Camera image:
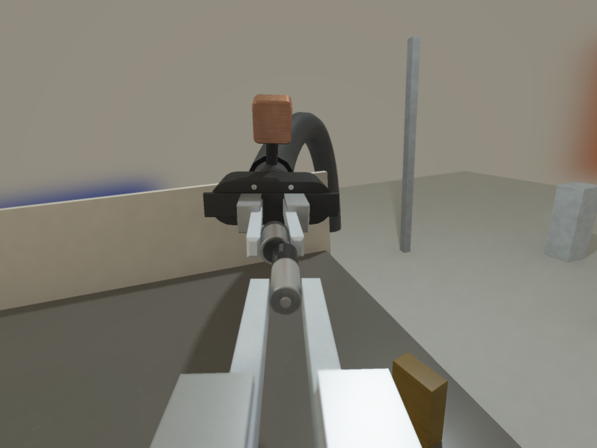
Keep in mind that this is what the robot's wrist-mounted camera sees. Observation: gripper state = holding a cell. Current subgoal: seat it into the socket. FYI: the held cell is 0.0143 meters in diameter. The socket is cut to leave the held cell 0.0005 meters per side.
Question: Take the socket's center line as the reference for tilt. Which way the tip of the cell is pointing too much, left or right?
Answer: It points too much to the right.
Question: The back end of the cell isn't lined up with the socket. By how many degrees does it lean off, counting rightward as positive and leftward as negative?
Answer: -3°
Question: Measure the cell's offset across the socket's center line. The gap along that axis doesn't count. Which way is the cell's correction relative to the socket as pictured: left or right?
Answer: Left
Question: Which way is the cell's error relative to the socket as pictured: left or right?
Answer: Right
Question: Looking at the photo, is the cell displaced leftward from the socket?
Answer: No
